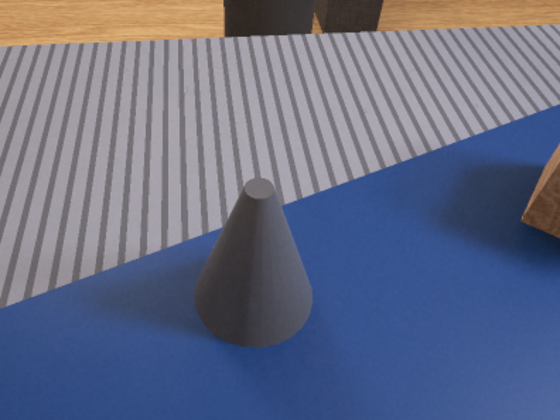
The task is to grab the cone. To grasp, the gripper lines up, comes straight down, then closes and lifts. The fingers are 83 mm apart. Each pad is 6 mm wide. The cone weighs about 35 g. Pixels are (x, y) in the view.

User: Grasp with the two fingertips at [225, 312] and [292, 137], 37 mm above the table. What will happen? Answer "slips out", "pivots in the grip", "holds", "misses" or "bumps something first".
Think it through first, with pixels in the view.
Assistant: Way in: clear.
The fingers overlap it by 21 mm from their tips.
Width at the pads: 21 mm
Once gripped, the pads press on it about 20° from head-on.
Weight: about 35 g
Center of mass: [254, 266], 0 mm horizontally from the middle of where it's gripped
The pads can hold that.
Answer: holds
